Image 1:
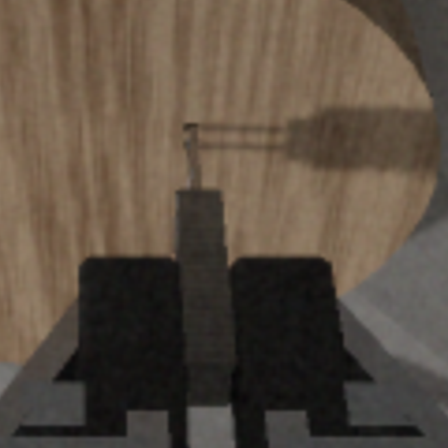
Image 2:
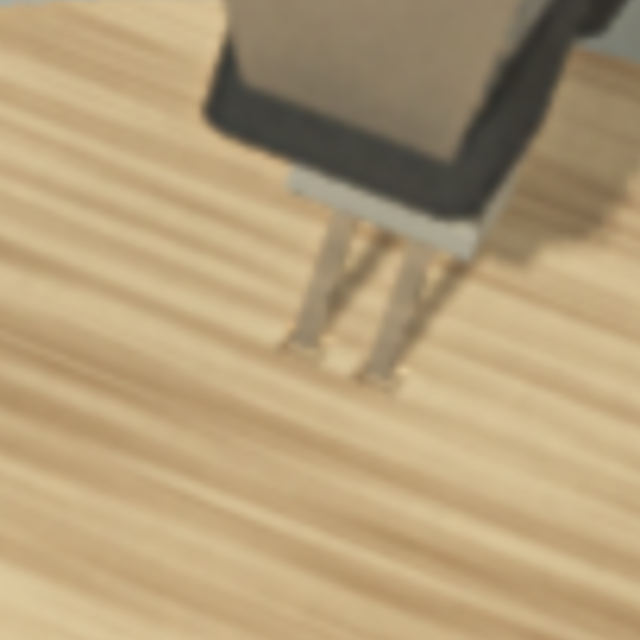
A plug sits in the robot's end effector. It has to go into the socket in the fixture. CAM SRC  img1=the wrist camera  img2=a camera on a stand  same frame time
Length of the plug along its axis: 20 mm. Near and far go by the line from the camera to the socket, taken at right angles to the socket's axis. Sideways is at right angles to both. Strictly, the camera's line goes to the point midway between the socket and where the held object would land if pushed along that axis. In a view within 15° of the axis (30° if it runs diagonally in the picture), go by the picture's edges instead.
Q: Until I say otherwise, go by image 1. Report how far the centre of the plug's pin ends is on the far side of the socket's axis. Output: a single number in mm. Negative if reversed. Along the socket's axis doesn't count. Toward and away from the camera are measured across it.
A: 0.0

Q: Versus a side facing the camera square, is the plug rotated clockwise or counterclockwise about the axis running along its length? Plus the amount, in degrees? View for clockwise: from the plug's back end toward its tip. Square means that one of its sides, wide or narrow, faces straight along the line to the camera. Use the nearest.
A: Can't tell exactly from this view: somewhere between 22° clockwise and 15° counterclockwise. I'd look again from closer, or from another side.
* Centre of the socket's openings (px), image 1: [192, 137]
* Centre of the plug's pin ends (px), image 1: [192, 138]
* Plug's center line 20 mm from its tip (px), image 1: [208, 387]
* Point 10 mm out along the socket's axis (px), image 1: [199, 250]
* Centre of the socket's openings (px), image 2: [341, 358]
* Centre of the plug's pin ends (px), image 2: [341, 355]
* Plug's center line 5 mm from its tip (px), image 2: [381, 236]
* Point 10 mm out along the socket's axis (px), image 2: [423, 117]
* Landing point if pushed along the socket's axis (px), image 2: [340, 358]
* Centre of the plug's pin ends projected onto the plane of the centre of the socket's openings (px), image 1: [192, 136]

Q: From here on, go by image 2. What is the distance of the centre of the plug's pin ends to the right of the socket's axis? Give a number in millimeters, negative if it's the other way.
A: 0.0
